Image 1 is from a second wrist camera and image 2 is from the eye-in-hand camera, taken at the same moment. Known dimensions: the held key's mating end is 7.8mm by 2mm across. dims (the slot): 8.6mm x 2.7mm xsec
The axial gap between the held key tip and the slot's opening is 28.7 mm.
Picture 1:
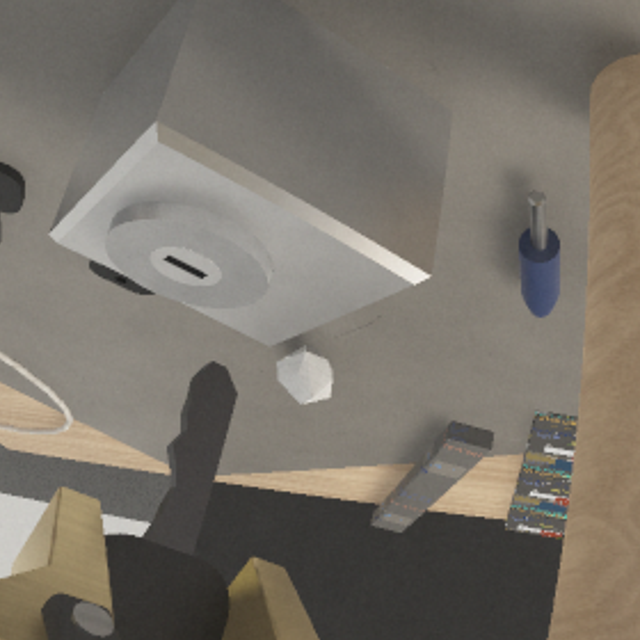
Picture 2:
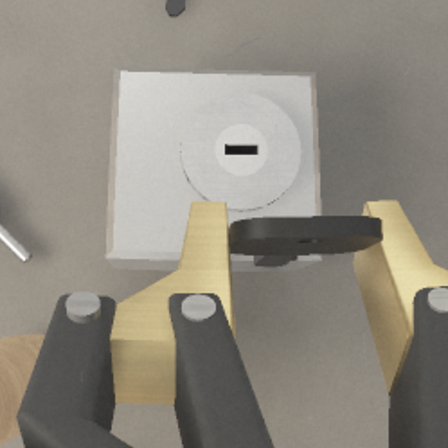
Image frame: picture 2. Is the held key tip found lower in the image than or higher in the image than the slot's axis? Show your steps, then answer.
Tip at [270, 262], slot at [241, 149]
Gap along the axis ≈ 28.7 mm
Pushed straight in, it lands at [253, 271]
Its miss has a component of 122.4 px down in the image
Scale that way ≈ 3.86 px/mm
Offset = 122.4 / 3.86 = 31.7 mm
=> lower
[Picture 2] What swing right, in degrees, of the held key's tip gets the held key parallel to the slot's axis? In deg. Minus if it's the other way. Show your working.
Tip at [270, 262]
30 mm back along its center line: [293, 244]
If it were straight, that would be at [297, 246]
The difference has a component of 4.3 px left
At about 5.8 px/mm, that's 4.3 / 5.8 = 0.7 mm
Its back end leans asin(0.7 / 30) = 1° that way, so its tip points right
=> -1
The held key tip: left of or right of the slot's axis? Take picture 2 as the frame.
right
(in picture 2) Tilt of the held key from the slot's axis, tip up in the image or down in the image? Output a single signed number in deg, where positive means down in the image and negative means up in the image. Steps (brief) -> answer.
Tip at [270, 262]
30 mm back along its center line: [293, 244]
If it were straight, that would be at [297, 246]
The difference has a component of 2.6 px up in the image
At about 5.82 px/mm, that's 2.6 / 5.82 = 0.4 mm
Its back end leans asin(0.4 / 30) = 1° that way, so its tip points down in the image
=> 1
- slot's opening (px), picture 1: [185, 267]
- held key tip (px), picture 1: [216, 365]
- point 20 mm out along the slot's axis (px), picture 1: [155, 364]
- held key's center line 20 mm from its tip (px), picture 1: [178, 500]
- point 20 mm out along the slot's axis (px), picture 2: [251, 128]
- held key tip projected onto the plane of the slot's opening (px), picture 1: [262, 197]
